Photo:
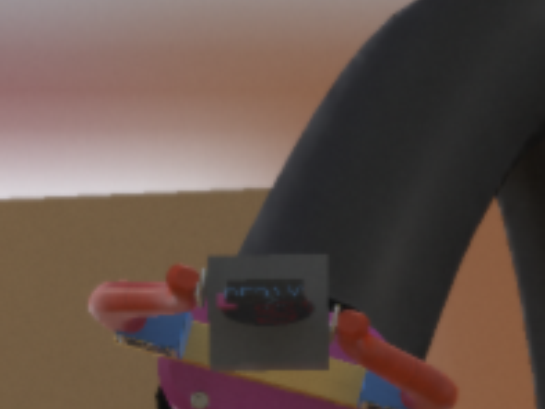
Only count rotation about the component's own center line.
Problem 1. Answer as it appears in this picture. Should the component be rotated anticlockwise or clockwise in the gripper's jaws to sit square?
Clockwise
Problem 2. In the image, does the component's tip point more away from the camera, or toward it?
Toward
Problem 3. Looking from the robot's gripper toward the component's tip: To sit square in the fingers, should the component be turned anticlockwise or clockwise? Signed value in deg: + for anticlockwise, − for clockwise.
16
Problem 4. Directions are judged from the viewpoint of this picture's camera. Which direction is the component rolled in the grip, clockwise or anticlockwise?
Anticlockwise
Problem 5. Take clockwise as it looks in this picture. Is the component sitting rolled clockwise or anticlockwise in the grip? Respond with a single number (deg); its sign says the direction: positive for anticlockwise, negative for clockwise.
16
